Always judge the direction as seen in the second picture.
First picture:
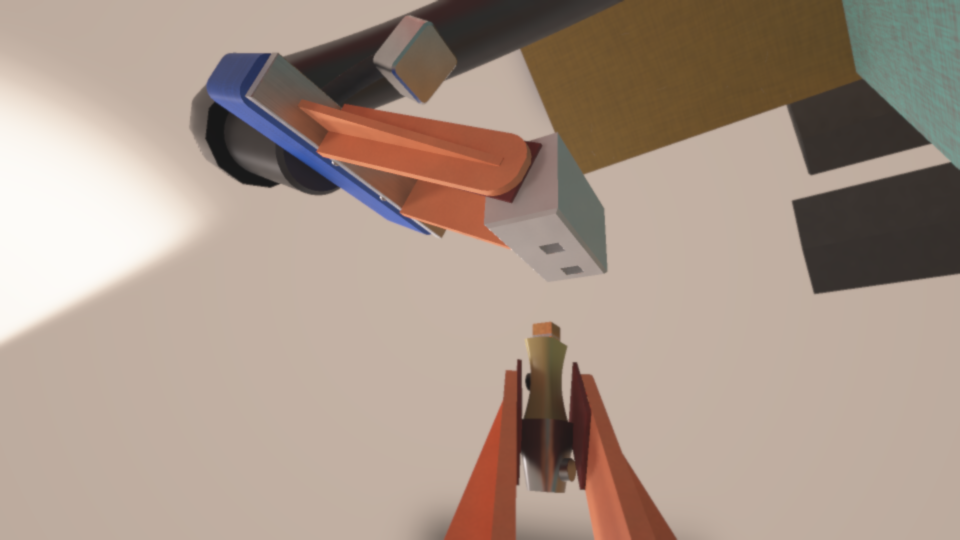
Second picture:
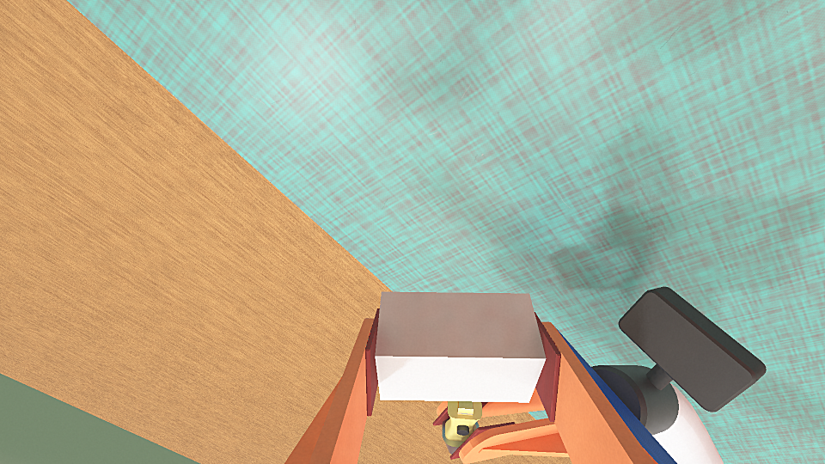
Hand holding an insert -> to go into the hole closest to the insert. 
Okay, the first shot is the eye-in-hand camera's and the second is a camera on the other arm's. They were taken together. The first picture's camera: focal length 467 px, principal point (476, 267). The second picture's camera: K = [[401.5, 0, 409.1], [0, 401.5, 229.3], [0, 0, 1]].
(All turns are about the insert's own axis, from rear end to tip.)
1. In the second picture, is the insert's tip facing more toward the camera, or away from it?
Toward
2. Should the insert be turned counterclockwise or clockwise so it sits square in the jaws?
Counterclockwise
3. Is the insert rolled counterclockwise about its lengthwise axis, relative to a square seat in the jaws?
No
